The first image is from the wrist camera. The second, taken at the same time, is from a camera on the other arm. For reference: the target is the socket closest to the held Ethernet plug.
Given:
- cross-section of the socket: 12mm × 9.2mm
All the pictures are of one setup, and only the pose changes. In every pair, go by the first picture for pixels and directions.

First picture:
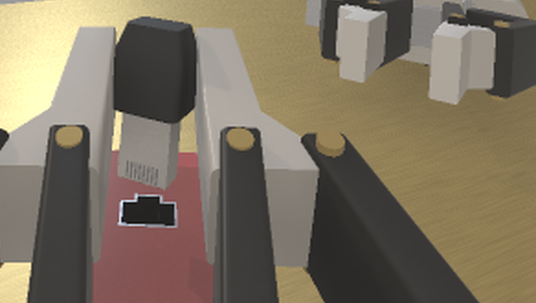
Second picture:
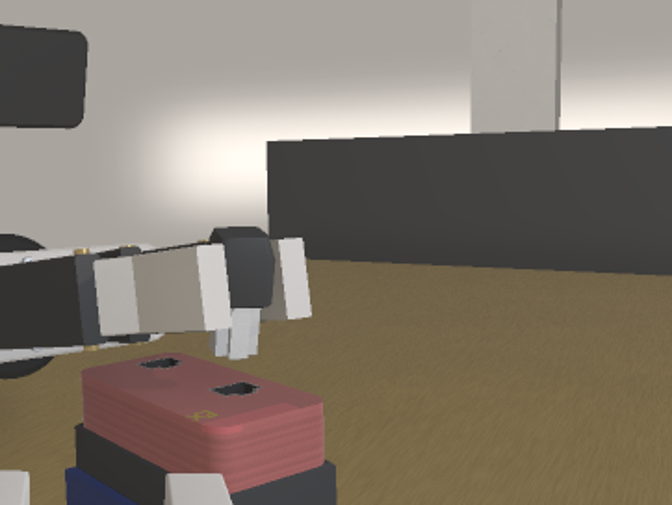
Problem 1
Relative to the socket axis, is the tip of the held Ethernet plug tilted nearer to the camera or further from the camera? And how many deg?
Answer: nearer, 11 degrees
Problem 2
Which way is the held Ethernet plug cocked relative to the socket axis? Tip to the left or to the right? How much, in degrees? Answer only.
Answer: left, 2 degrees
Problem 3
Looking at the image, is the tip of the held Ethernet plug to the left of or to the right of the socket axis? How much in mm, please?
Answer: left, 0.8 mm
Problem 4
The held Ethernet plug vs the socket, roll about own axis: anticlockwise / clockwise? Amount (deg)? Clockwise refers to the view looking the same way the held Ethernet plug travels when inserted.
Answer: clockwise, 24 degrees
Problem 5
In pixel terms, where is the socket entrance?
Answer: x=148, y=213

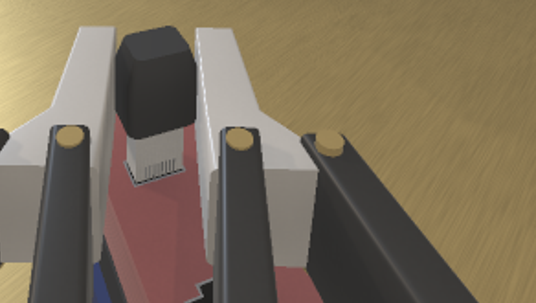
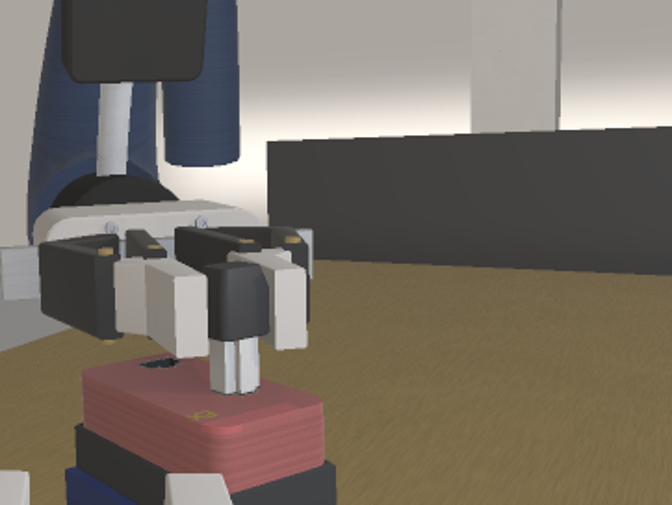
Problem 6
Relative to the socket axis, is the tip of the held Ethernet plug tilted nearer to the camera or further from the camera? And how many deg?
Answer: 0 degrees
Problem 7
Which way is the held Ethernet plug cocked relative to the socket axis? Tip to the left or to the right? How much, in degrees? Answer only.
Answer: 0 degrees
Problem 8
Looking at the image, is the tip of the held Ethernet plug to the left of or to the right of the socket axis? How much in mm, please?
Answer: 0.0 mm
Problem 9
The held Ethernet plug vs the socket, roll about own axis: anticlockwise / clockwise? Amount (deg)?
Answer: 0 degrees
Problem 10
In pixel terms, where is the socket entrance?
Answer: x=154, y=166

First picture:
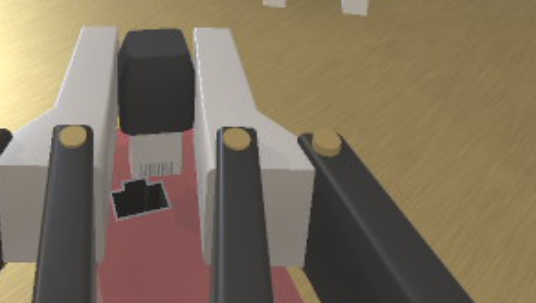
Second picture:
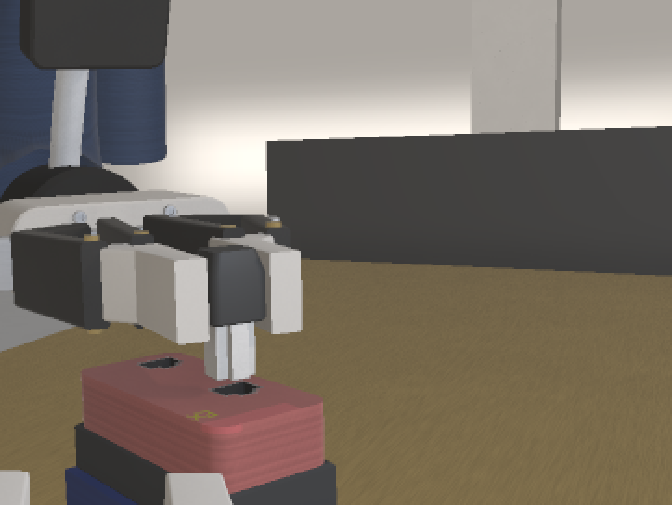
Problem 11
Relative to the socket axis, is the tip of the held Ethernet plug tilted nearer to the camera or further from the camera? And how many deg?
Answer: 0 degrees
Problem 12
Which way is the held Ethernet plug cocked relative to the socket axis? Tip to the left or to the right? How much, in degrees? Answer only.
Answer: 0 degrees
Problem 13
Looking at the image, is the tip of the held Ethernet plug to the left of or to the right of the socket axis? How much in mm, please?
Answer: right, 3.4 mm
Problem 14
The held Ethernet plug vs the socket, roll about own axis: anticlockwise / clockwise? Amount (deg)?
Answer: clockwise, 9 degrees
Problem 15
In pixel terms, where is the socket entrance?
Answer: x=139, y=200

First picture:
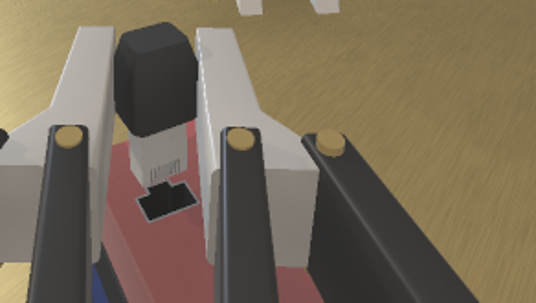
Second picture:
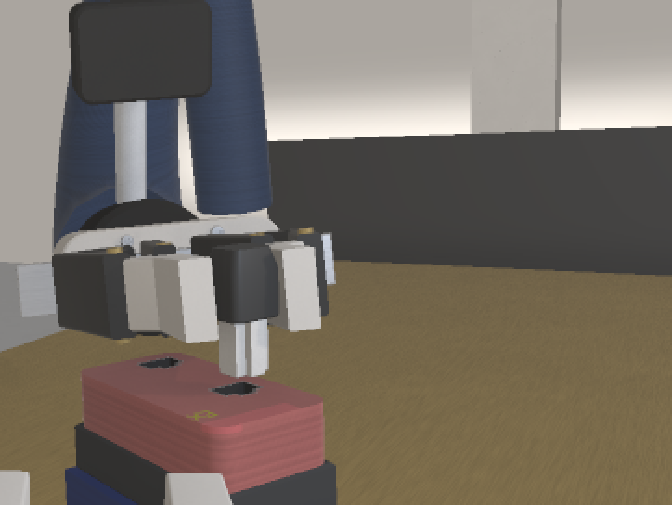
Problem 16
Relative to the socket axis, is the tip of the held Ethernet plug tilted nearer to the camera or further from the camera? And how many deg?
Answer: 0 degrees
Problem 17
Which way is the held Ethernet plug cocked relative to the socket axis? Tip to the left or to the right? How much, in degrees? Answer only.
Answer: 0 degrees
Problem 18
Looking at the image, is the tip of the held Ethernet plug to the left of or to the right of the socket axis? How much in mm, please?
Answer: left, 1.7 mm
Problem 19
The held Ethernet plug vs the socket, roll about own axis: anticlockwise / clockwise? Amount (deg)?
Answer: anticlockwise, 3 degrees
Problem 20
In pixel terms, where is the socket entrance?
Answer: x=167, y=201
